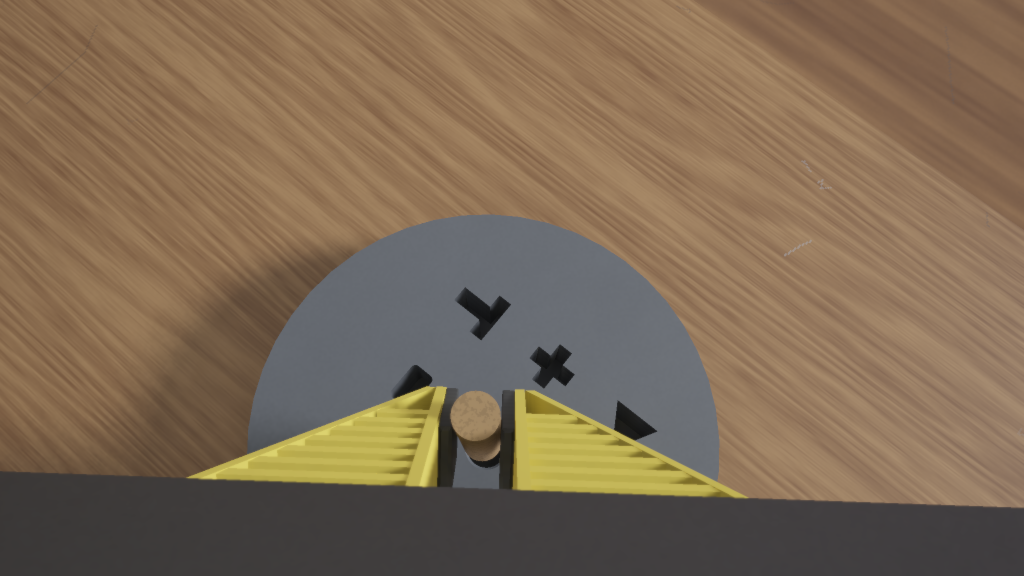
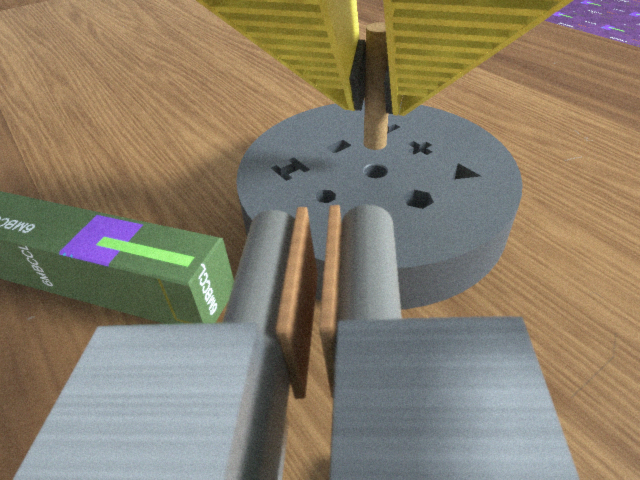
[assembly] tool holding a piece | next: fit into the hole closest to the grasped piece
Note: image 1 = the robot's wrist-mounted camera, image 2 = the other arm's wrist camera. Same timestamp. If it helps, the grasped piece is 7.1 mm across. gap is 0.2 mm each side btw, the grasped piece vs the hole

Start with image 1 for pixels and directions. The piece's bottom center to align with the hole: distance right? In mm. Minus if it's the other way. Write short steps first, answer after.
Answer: Bottom at (482, 441), hole at (486, 448)
Gap along the axis ≈ 10.0 mm
Pushed straight in, it lands at (483, 446)
Its miss has a component of 3.2 px left
Scale that way ≈ 5.14 px/mm
Offset = 3.2 / 5.14 = 0.6 mm
Answer: 0.6

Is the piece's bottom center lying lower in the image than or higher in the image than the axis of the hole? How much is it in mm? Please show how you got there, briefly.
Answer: Bottom at (482, 441), hole at (486, 448)
Gap along the axis ≈ 10.0 mm
Pushed straight in, it lands at (483, 446)
Its miss has a component of 1.5 px up in the image
Scale that way ≈ 5.22 px/mm
Offset = 1.5 / 5.22 = 0.3 mm
Answer: 0.3 mm higher

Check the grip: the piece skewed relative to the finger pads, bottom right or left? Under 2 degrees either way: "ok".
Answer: ok
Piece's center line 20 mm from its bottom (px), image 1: (478, 428)
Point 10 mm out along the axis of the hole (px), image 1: (485, 443)
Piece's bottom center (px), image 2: (375, 143)
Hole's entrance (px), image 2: (375, 170)
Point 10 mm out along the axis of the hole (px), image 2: (376, 144)
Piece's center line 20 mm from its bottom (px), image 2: (377, 82)
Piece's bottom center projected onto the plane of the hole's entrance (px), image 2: (373, 170)
